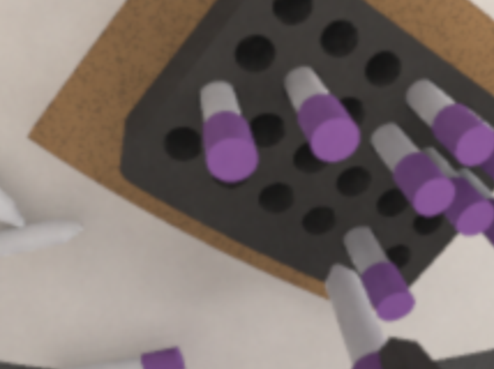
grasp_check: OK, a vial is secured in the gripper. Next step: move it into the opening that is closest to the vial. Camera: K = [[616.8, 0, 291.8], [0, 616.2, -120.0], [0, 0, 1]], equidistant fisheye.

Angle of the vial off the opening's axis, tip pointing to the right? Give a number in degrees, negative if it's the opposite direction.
2
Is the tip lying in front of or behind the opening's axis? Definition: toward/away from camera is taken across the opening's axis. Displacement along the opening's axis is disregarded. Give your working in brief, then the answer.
Tip at [336, 267], opening at [319, 220]
Gap along the axis ≈ 18.1 mm
Pushed straight in, it lands at [321, 233]
Its miss has a component of 12.2 px away from the viewer
Scale that way ≈ 2.47 px/mm
Offset = 12.2 / 2.47 = 4.9 mm
=> Behind
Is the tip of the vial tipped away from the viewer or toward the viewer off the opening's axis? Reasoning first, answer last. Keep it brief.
Tip at [336, 267]
30 mm back along its center line: [359, 328]
If it were straight, that would be at [368, 336]
The difference has a component of 10.1 px toward the viewer
At about 2.52 px/mm, that's 10.1 / 2.52 = 4.0 mm
Its back end leans asin(4.0 / 30) = 8° that way, so its tip points away from the viewer
=> Away
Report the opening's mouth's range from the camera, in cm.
19.6 cm
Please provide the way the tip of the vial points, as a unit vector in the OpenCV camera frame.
[-0.12, 0.06, 0.99]
